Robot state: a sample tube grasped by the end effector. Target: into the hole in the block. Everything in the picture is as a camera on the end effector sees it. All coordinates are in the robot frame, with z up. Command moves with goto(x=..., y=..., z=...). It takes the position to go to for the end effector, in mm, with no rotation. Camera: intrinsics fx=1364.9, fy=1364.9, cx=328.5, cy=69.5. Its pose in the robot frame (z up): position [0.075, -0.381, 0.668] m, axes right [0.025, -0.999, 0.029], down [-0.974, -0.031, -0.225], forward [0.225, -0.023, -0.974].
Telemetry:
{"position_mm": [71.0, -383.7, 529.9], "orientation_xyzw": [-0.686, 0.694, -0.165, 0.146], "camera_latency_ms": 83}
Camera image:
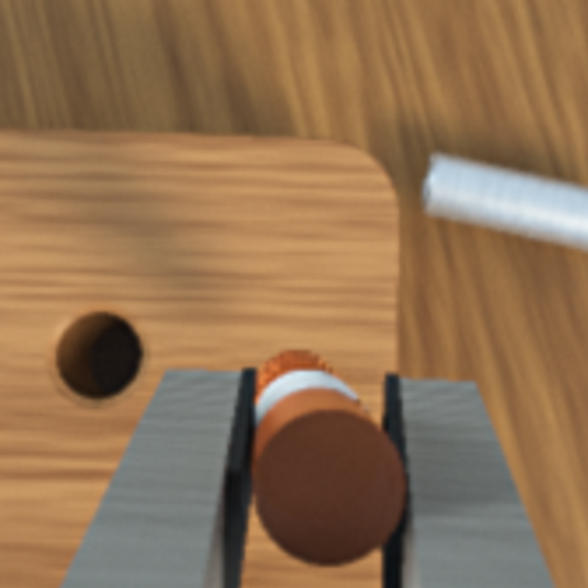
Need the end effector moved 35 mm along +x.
goto(x=106.0, y=-383.7, z=529.9)
